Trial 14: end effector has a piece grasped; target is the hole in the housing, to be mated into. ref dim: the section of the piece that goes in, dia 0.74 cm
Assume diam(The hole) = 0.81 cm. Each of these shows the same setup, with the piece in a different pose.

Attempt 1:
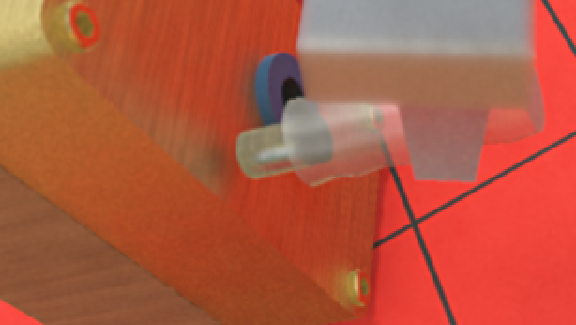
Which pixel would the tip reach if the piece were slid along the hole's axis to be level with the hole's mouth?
[245, 156]

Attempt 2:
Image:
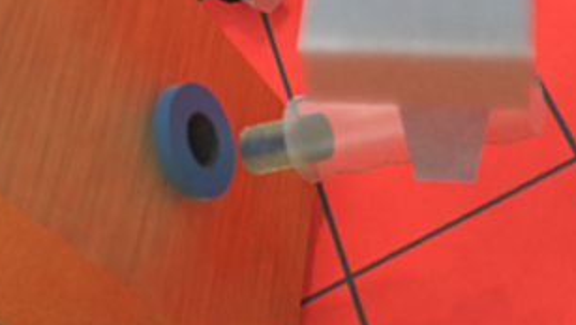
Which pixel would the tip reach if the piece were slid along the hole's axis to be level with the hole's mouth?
[249, 151]

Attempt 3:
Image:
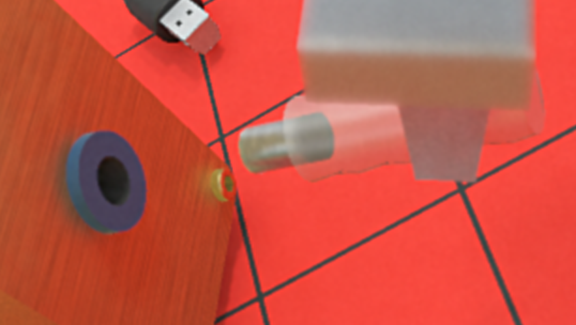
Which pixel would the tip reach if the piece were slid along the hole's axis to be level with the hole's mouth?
[114, 180]

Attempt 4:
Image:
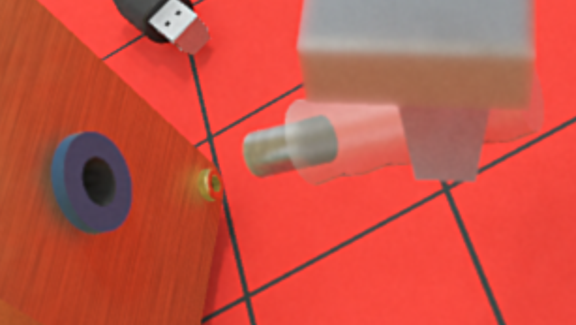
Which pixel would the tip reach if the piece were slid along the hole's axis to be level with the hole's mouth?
[106, 187]

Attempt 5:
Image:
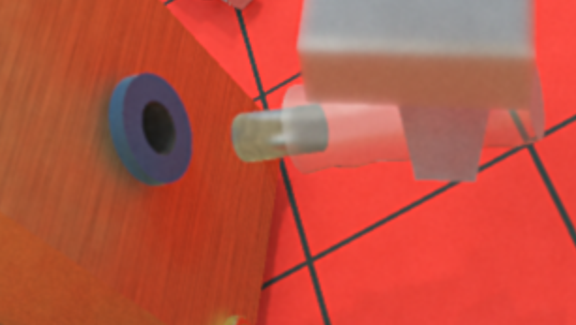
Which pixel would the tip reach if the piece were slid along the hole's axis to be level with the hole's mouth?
[185, 151]

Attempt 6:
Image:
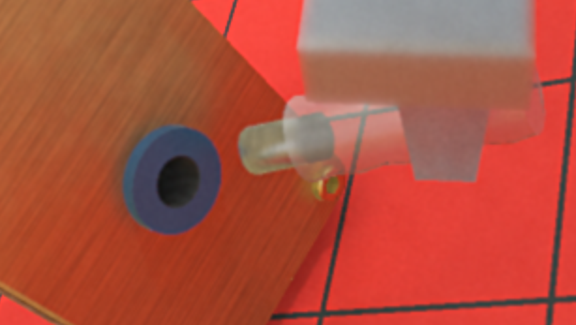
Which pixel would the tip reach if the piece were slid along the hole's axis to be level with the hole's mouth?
[221, 142]

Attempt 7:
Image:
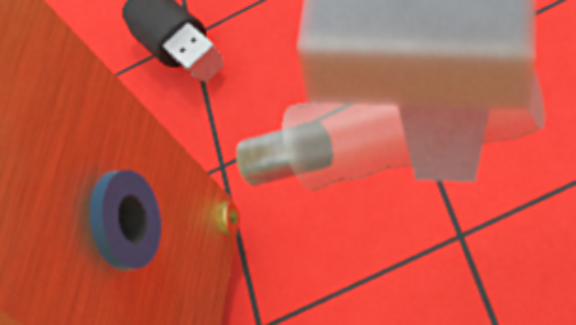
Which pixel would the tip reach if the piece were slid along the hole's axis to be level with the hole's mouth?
[98, 185]

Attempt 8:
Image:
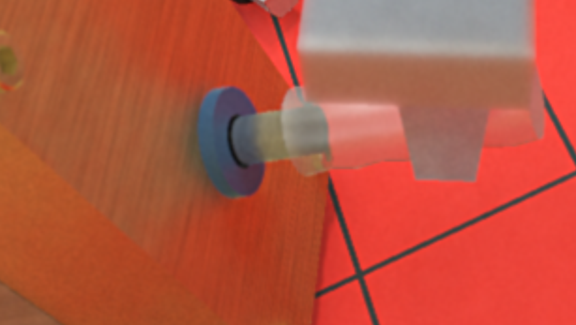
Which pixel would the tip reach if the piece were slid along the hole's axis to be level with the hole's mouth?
[240, 141]
